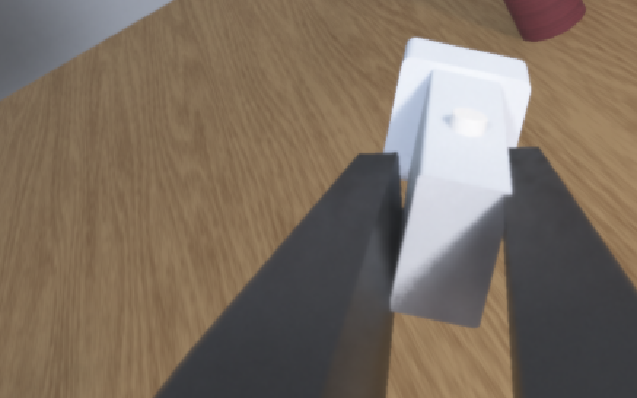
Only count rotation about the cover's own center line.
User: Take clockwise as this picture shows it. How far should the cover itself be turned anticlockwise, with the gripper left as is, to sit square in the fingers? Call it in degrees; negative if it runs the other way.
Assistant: 15
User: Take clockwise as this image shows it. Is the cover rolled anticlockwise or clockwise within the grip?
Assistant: clockwise
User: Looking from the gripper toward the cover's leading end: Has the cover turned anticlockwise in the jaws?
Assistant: no
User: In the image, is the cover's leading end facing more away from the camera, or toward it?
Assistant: away
